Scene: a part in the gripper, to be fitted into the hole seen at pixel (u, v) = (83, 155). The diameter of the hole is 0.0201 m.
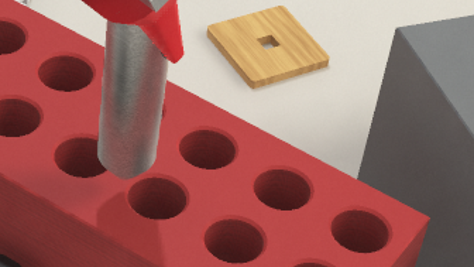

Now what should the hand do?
Tilt the part's top 11° further from the camera, pivoting on its tip. Shift the part 14.5 mm to the left and 14.8 mm further from the camera. Then push it straight in.
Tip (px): [124, 172]
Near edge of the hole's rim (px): [81, 175]
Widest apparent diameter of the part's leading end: 20 px
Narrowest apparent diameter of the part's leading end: 16 px
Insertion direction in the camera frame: [-0.11, 0.69, 0.71]
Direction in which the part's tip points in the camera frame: [-0.11, 0.54, 0.83]
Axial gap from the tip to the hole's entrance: 8.0 mm
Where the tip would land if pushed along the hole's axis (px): [123, 188]
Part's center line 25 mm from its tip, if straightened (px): [129, 116]
